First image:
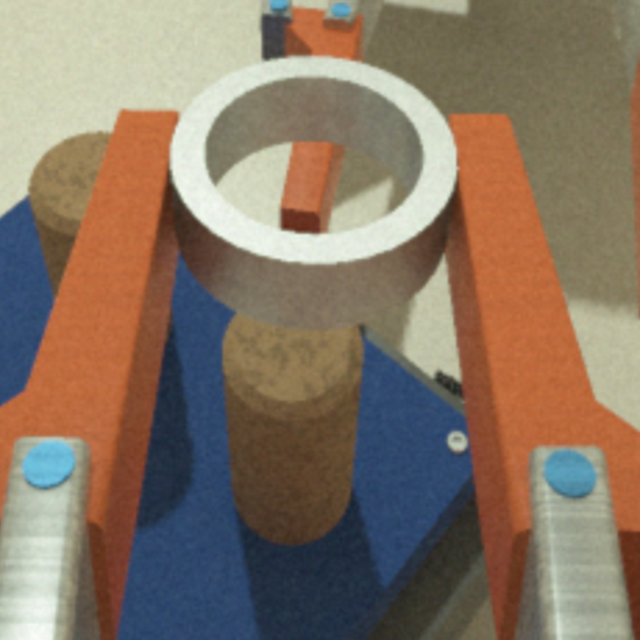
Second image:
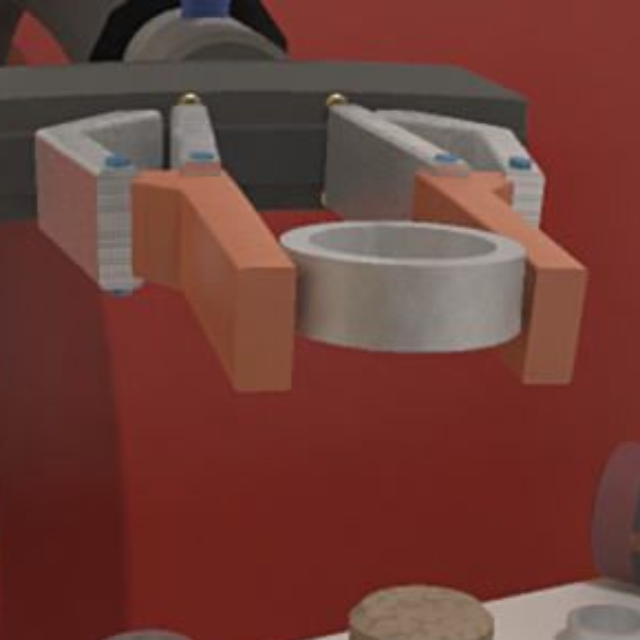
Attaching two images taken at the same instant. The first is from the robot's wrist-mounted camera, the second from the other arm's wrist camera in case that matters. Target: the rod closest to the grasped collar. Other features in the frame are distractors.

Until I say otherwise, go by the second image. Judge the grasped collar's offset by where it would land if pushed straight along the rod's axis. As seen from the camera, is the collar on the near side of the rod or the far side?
far
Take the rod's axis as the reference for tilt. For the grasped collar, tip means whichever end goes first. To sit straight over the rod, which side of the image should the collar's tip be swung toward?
Right
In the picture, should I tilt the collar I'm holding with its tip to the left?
No
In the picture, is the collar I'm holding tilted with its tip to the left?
Yes
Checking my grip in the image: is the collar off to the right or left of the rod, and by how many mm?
Left, 4.0 mm
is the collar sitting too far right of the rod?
no
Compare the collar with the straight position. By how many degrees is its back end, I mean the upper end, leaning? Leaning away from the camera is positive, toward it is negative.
-8°
